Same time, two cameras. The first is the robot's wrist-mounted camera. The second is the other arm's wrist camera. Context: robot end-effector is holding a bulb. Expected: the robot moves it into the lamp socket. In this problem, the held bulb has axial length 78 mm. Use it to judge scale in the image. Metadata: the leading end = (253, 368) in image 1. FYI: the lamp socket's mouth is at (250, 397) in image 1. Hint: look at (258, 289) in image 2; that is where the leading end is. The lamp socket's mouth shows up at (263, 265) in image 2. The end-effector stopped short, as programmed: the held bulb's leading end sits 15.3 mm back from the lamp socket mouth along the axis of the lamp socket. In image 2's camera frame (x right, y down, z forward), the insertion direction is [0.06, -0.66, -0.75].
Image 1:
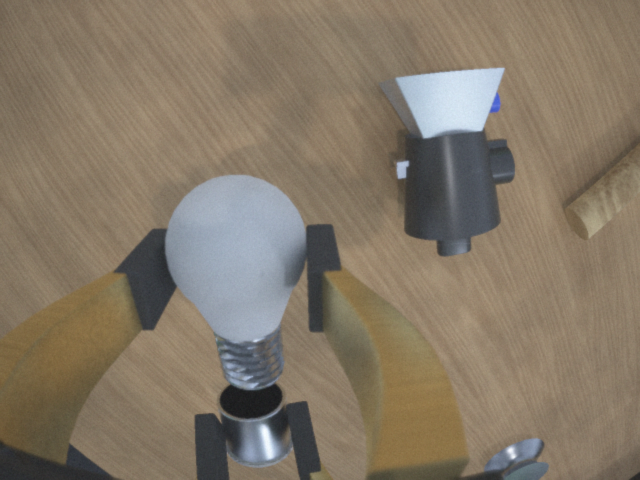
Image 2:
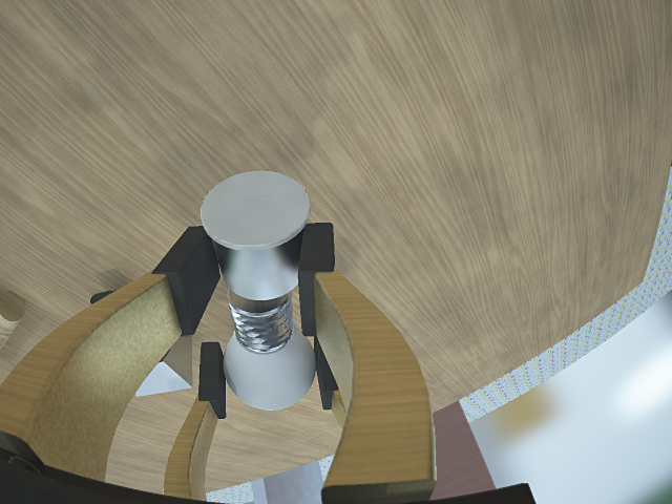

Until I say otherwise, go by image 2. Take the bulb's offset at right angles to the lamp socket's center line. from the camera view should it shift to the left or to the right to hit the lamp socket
to the right

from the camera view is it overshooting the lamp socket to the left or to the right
to the left

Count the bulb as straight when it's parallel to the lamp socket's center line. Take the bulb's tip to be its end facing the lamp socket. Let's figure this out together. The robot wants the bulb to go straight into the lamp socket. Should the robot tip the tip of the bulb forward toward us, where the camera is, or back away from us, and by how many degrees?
Forward toward us, 8 degrees.

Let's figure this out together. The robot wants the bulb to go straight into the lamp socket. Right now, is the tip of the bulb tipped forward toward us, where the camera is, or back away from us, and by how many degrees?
Back away from us, 8 degrees.
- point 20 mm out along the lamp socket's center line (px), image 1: (244, 359)
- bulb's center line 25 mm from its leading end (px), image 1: (246, 320)
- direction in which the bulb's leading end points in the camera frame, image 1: [0.01, 0.92, 0.39]
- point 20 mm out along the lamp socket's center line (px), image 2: (267, 296)
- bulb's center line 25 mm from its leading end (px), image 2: (264, 328)
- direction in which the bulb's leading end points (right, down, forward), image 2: [0.05, -0.77, -0.64]
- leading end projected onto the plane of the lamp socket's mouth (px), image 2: (254, 265)
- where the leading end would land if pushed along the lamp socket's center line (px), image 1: (258, 396)
